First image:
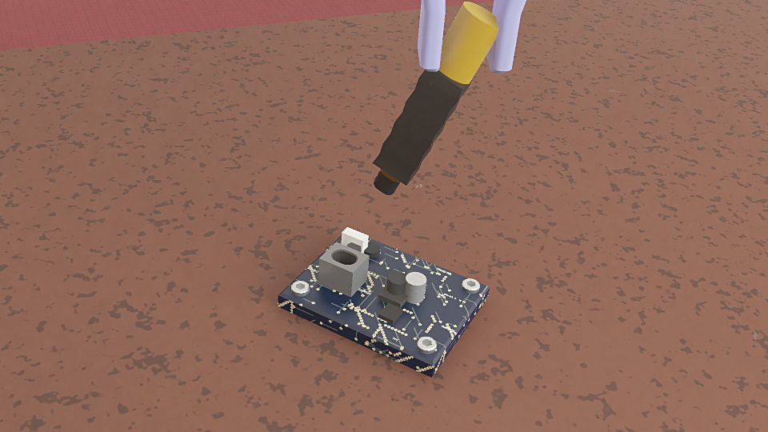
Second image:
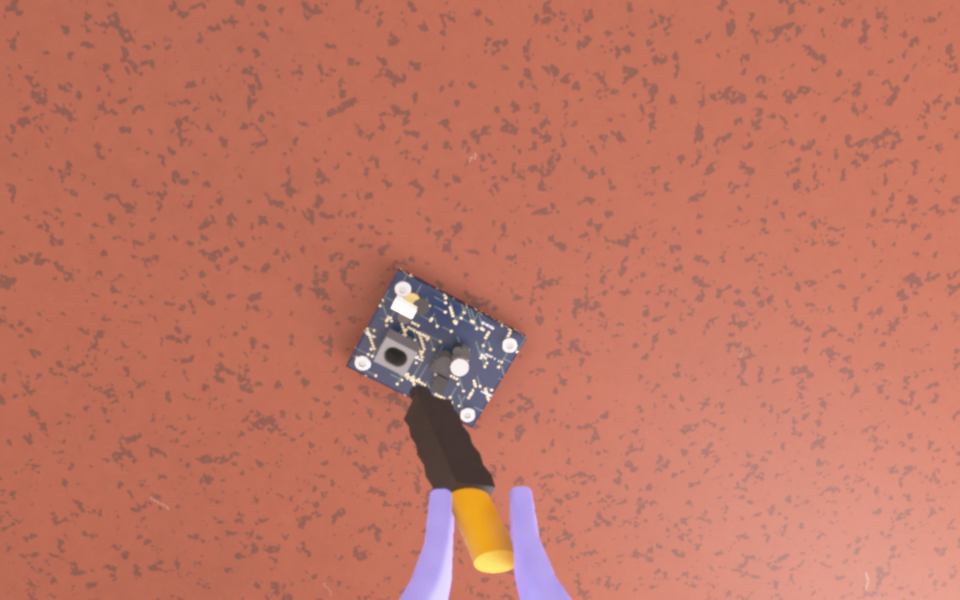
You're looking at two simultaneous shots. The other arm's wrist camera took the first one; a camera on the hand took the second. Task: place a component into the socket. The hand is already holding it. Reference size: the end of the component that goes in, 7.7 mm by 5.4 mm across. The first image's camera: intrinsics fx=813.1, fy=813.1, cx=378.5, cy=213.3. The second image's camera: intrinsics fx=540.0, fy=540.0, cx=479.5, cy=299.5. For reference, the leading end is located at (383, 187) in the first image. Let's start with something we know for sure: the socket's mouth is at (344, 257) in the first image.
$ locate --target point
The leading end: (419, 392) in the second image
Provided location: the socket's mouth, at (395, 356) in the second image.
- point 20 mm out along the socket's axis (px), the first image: (347, 210)

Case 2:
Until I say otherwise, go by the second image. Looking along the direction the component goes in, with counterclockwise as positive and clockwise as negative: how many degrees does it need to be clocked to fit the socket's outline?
-5.2°
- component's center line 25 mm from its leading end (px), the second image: (440, 438)
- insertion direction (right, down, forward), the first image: [-0.08, 0.81, 0.58]

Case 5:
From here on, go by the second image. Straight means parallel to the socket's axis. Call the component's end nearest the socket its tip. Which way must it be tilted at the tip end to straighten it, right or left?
right

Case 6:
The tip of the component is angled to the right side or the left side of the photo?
It is angled to the left side.

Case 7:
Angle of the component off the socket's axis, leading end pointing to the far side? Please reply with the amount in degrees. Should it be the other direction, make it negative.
-6.7
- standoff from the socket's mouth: 31.0 mm
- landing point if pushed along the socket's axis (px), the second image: (424, 359)
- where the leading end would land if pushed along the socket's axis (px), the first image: (376, 261)
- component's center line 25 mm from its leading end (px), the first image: (414, 133)
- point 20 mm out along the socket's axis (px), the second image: (389, 376)

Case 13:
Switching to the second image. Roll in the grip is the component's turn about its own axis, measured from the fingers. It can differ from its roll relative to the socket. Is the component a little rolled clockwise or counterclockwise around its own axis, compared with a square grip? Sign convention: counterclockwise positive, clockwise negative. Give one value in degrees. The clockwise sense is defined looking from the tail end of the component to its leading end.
-27.9
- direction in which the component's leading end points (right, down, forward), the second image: [-0.35, -0.41, 0.84]

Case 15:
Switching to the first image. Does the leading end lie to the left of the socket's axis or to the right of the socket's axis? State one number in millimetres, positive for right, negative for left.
+11.2
